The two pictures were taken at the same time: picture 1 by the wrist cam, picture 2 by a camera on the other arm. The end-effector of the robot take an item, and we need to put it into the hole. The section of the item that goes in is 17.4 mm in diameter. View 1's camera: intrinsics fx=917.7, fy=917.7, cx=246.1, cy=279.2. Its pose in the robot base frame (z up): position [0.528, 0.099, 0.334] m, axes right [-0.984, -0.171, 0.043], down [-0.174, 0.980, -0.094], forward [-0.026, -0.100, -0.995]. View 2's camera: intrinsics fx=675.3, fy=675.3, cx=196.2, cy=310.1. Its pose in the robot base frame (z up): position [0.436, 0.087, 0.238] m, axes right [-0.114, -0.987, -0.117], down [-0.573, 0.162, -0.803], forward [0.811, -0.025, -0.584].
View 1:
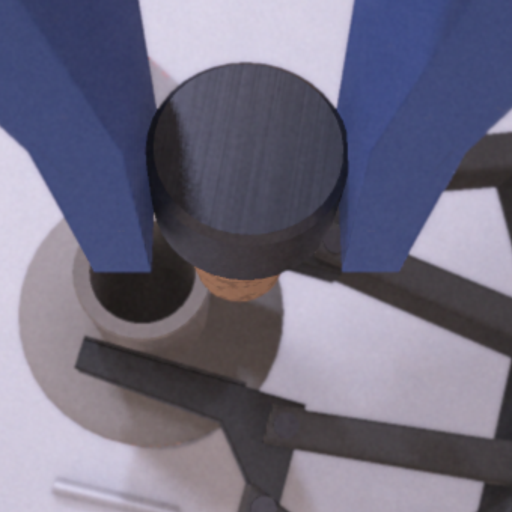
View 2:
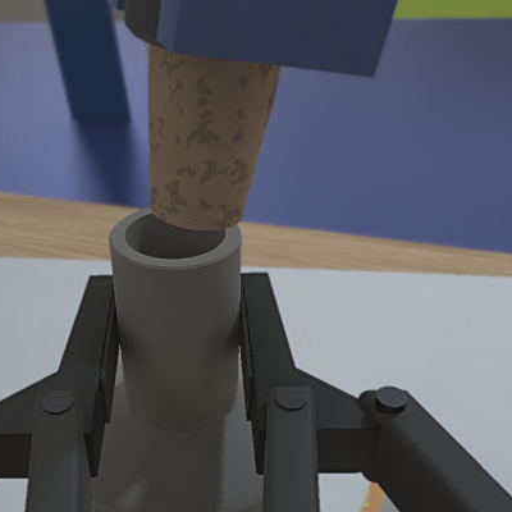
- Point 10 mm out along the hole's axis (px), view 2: (173,180)
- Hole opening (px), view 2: (175,232)
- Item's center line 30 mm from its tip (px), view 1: (246,175)
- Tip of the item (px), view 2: (196,210)
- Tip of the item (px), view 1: (239,259)
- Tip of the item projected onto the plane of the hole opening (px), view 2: (197,278)

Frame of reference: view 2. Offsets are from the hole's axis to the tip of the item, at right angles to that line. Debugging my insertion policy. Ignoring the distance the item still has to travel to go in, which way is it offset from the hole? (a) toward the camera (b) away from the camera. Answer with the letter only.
a

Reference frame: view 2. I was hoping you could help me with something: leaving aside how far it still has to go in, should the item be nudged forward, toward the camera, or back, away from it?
back
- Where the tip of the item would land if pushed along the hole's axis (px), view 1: (235,274)
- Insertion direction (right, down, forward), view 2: [0.02, 0.81, 0.58]
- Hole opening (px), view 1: (142,271)
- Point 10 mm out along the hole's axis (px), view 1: (139,258)

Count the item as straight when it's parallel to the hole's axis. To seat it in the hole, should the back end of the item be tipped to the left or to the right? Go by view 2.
left

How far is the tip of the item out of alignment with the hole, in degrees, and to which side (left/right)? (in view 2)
7.7 degrees, left

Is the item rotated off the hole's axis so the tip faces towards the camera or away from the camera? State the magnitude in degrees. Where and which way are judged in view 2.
Towards, 3.5 deg

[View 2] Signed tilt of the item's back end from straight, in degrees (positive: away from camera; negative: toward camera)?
+3.5°
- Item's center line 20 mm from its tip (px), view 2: (213,72)
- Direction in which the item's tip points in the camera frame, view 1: [-0.04, 0.33, 0.94]

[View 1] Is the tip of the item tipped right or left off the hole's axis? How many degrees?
Right, 1.4 deg
